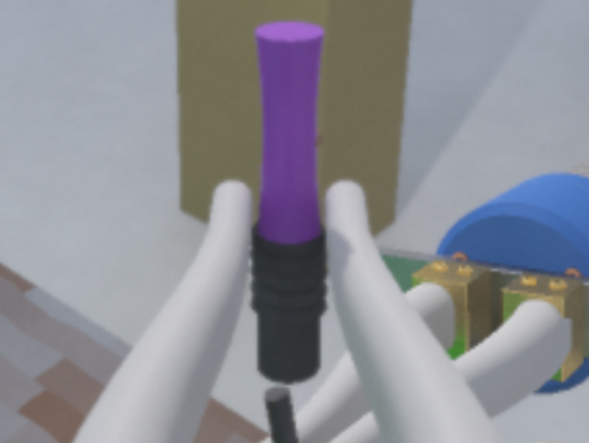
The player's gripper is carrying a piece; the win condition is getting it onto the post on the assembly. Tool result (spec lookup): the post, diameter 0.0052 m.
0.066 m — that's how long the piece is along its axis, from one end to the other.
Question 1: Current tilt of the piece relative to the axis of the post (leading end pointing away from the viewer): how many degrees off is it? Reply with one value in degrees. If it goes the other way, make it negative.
+1.5
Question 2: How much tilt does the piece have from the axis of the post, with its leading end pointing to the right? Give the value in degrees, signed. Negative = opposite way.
-8.4
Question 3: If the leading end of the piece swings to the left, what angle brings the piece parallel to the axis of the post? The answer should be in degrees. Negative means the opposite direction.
-8.4
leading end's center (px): [288, 367]
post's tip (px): [276, 393]
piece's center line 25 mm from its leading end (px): [288, 248]
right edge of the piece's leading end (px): [319, 365]
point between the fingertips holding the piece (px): [288, 206]
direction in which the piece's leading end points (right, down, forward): [-0.01, 0.95, 0.32]
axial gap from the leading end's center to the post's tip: 6 mm
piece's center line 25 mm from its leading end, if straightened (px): [268, 248]
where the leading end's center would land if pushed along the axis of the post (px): [293, 395]
